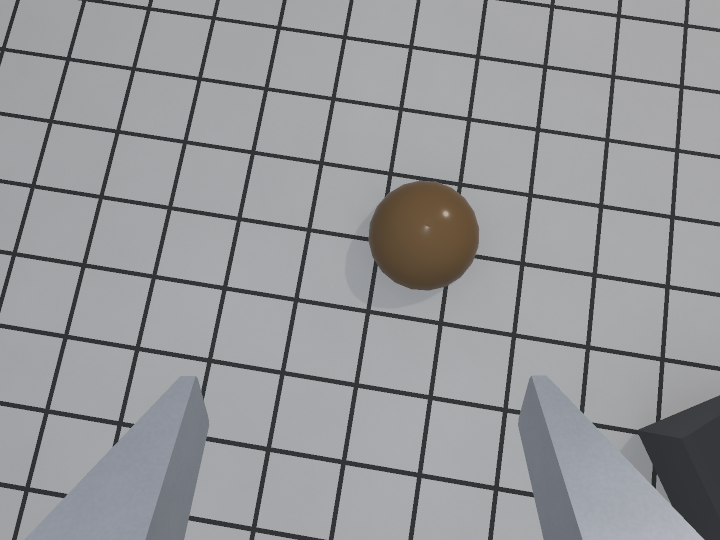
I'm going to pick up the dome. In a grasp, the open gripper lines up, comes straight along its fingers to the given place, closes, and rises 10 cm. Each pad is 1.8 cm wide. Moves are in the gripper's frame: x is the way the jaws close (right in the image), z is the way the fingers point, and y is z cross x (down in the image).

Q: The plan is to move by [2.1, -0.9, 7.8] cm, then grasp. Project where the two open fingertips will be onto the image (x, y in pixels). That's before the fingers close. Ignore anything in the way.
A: [314, 187] and [543, 186]

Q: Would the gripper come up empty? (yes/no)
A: yes

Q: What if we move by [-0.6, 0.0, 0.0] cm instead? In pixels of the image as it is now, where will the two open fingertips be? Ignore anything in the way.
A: [176, 399] and [496, 399]

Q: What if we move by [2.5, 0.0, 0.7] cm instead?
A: [313, 376] and [622, 375]

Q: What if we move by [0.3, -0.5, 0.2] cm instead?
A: [216, 378] and [540, 378]
